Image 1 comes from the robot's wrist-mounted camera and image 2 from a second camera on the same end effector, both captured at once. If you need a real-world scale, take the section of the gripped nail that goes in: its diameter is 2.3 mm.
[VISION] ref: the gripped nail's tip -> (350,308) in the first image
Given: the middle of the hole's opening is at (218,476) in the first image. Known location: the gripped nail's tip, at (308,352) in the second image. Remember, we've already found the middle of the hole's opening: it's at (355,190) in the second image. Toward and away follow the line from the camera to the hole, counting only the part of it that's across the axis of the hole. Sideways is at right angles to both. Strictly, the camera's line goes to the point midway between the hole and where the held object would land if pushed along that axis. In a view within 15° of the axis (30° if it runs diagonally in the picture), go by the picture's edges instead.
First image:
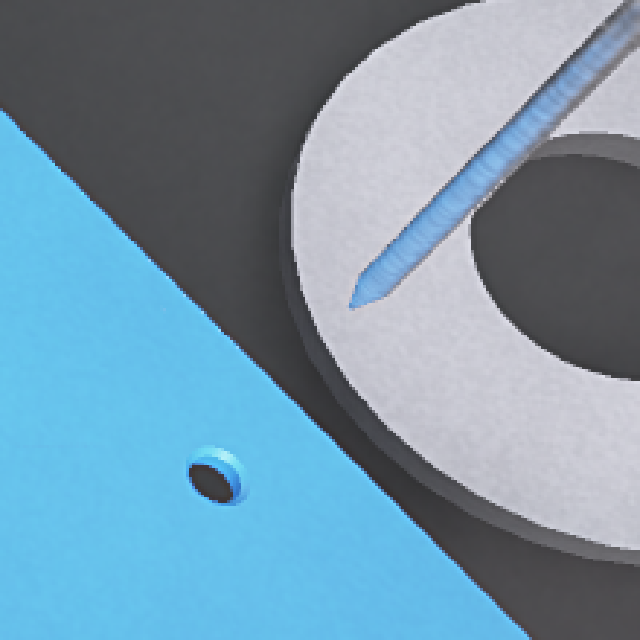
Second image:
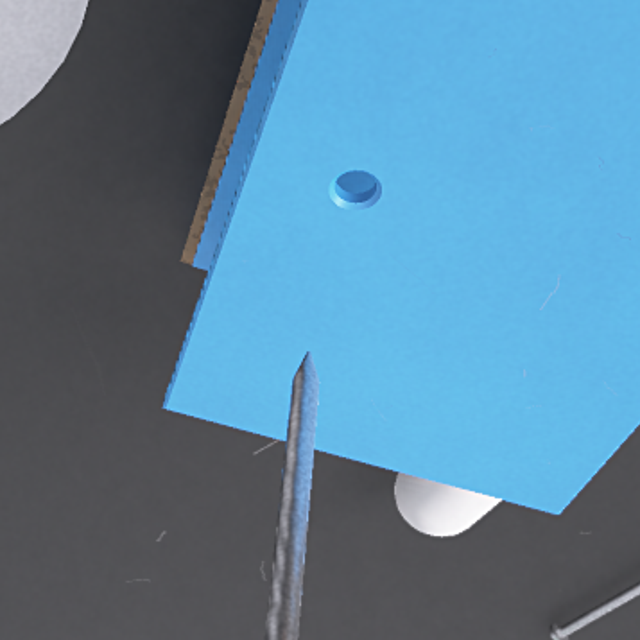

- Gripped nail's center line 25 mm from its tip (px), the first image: (557,99)
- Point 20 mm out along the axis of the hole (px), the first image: (341,356)
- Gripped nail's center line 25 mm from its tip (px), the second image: (284,602)
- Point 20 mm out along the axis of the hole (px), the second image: (345,333)
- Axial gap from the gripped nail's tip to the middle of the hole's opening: 21.4 mm
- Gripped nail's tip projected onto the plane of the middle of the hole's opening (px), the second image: (323,199)
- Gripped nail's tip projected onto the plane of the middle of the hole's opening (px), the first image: (219,440)
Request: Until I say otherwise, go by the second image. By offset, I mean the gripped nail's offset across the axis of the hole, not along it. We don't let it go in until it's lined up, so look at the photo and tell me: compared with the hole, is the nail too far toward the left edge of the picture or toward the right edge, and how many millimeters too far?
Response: Toward the left edge, 3.1 mm
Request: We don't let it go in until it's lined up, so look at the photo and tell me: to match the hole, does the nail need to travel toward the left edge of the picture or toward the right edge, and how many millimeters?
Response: Toward the right edge, 3.1 mm
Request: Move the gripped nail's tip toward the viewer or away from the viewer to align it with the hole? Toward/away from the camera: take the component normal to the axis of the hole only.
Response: Toward
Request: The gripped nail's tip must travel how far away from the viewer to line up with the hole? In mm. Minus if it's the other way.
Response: -1.4
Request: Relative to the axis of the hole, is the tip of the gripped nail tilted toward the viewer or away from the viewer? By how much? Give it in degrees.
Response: 0.0°
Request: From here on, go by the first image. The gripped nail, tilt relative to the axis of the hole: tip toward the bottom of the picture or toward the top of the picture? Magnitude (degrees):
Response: 0.0°
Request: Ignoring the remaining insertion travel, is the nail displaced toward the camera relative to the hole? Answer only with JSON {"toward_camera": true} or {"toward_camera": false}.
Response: {"toward_camera": false}
